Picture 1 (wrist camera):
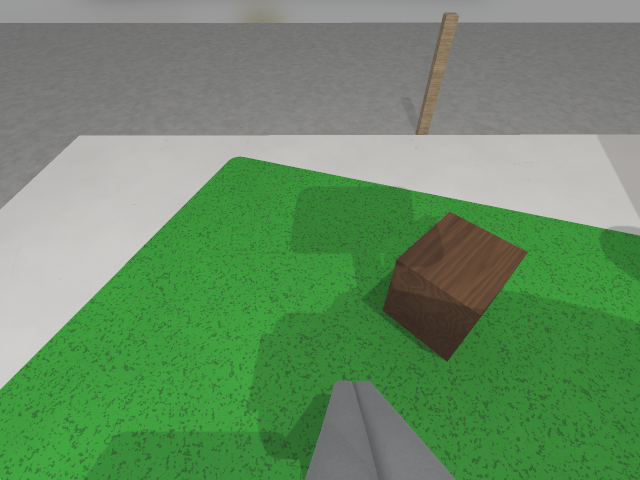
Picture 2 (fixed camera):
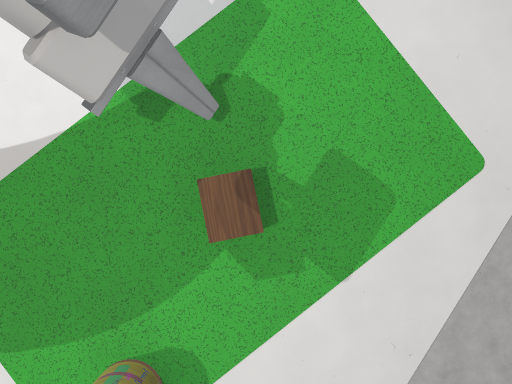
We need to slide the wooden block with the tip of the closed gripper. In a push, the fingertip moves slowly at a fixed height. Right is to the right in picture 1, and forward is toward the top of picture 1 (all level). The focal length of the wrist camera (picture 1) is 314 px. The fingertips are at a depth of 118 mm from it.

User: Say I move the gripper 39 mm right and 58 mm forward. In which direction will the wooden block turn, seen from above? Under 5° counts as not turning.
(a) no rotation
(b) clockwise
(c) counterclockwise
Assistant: b

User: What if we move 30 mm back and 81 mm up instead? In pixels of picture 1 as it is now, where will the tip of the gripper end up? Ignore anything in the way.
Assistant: (418, 416)

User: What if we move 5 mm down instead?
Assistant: (351, 394)
